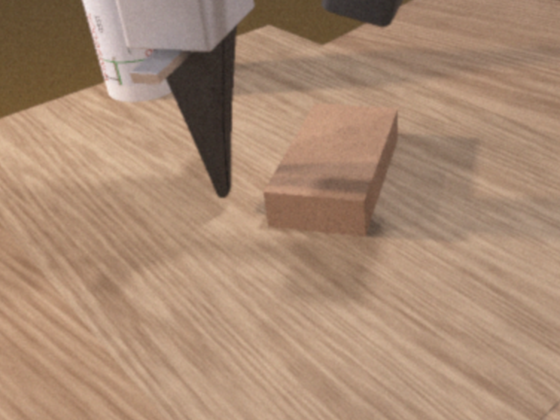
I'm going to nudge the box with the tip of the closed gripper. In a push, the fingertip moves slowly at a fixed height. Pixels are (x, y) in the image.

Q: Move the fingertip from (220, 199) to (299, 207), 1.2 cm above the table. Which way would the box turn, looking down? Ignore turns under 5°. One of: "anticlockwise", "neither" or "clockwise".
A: anticlockwise
